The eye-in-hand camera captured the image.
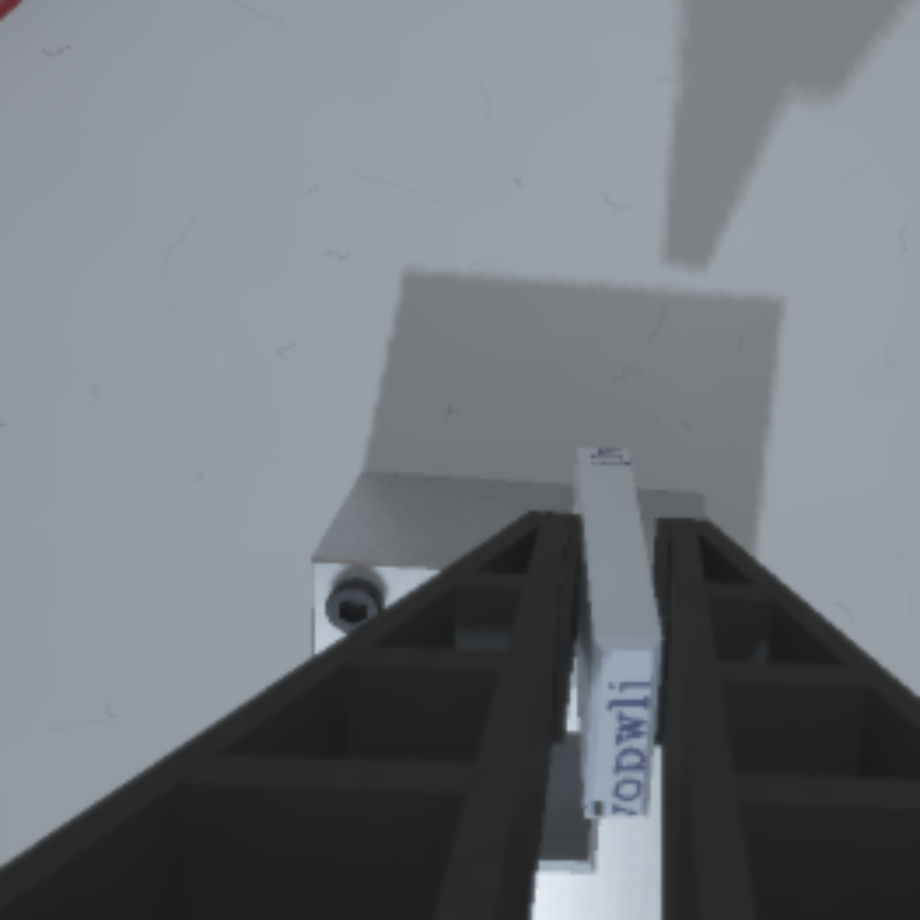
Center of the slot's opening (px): (565, 803)
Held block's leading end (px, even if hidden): (598, 518)
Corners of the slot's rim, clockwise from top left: (542, 737), (596, 739), (587, 867), (535, 865)
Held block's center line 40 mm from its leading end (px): (622, 730)
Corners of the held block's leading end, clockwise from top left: (583, 451), (620, 452), (612, 582), (577, 582)
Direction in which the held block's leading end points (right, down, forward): [-0.13, -0.35, 0.93]
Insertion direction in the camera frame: [-0.04, -0.31, 0.95]
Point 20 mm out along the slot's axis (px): (554, 916)
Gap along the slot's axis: 2.6 mm
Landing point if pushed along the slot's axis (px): (599, 509)
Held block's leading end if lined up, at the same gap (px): (564, 816)
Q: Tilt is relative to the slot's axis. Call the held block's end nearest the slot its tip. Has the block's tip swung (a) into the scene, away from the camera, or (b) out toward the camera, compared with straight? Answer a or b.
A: b
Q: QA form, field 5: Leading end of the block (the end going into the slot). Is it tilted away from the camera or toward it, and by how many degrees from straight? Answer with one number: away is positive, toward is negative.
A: -2°
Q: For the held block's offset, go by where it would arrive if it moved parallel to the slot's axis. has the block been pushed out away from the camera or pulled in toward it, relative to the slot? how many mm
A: pulled in toward the camera, 41.9 mm
